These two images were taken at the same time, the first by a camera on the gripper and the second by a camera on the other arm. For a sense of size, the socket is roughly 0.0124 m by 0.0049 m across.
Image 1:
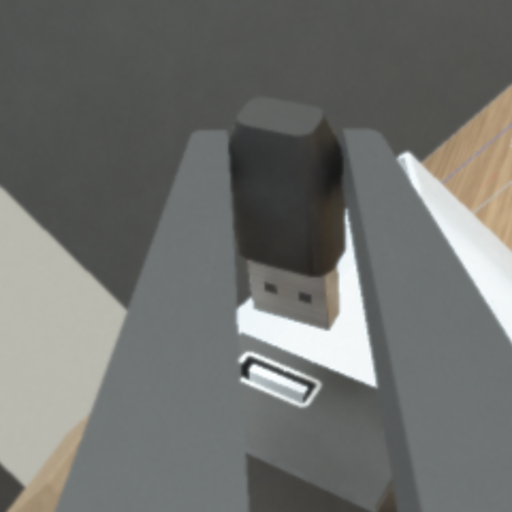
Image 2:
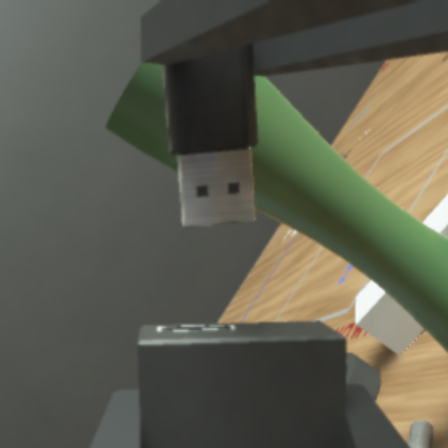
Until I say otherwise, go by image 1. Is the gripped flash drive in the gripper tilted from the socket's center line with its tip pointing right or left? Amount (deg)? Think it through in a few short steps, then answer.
Tip at [296, 311]
30 mm back along its center line: [282, 146]
If it were straight, that would be at [300, 143]
The difference has a component of 18.0 px left
At about 7.78 px/mm, that's 18.0 / 7.78 = 2.3 mm
Its rear end leans asin(2.3 / 30) = 4° that way, so its tip points right
=> Right, 4 degrees
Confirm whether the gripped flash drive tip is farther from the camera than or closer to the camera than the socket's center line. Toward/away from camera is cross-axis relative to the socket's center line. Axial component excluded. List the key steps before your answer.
Image 1: tip at [296, 311], socket at [275, 379]
Image 2: tip at [218, 223], socket at [195, 328]
Let g be the gap along the axis, d the offset away from image 1's camera, and s the offset to the right in image 1
s ≈ 3.0 mm
In image 1 it looks 9.8 mm out along the axis: 0.68 g + 0.73 d - 0.01 s = 9.8
In image 2 it looks 17.7 mm out along the axis: 0.99 g + 0.11 d + 0.06 s = 17.7
Solving: g = 18.1 mm, d = -3.4 mm
=> Closer
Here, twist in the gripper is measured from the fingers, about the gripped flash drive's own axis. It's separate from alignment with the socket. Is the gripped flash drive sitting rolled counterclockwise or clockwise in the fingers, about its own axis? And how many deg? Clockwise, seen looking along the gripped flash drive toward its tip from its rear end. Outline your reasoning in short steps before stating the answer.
Across its tip, its midline runs from [259, 300] to [335, 322]
Square in the fingers, that would run from [255, 314] to [338, 307]
So it's rolled about 28° clockwise
=> Clockwise, 28 degrees
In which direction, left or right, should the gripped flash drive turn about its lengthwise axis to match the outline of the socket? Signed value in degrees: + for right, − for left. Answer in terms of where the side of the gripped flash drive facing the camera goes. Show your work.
Across its tip, its midline runs from [259, 300] to [335, 322]
Matched to the socket, that would run from [260, 298] to [334, 324]
So it's rolled about 4° right
=> -4
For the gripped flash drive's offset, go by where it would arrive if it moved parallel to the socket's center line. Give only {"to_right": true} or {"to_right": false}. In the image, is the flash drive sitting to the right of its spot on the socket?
{"to_right": true}
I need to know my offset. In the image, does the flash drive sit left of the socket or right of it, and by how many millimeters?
Right of it, 3.0 mm
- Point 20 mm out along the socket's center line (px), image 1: [276, 284]
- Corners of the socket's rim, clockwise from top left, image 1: [248, 354], [318, 384], [303, 405], [233, 374]
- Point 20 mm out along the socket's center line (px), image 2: [193, 212]
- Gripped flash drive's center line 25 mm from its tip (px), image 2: [207, 68]
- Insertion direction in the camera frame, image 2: [0.03, 0.98, 0.21]
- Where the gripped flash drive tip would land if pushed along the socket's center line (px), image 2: [219, 328]
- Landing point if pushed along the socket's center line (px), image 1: [294, 395]
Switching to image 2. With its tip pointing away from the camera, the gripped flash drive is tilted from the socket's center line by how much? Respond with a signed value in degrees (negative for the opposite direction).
3
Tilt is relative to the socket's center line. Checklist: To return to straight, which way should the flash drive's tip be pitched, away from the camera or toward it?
The tip should be pitched 3° toward the camera.
